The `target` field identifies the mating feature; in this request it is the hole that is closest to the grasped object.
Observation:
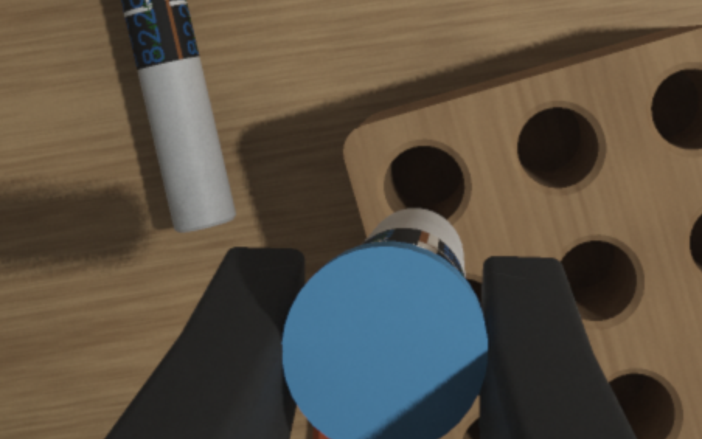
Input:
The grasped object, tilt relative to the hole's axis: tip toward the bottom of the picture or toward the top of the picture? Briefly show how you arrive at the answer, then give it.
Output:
Tip at (414, 256)
50 mm back along its center line: (403, 292)
If it were straight, that would be at (404, 317)
The difference has a component of 25.2 px toward the top of the picture
At about 6.93 px/mm, that's 25.2 / 6.93 = 3.6 mm
Its tail end leans asin(3.6 / 50) = 4° that way, so its tip points toward the bottom of the picture
Answer: Down
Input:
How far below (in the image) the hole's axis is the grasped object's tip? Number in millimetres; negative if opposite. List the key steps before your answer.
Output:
Tip at (414, 256), hole at (424, 186)
Gap along the axis ≈ 77.4 mm
Pushed straight in, it lands at (423, 202)
Its miss has a component of 16.1 px toward the bottom of the picture
Scale that way ≈ 4.01 px/mm
Offset = 16.1 / 4.01 = 4.0 mm
Answer: 4.0
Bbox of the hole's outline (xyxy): [383, 146, 464, 227]
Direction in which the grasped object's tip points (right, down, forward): [0.02, 0.05, 1.00]
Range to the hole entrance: 30.3 cm
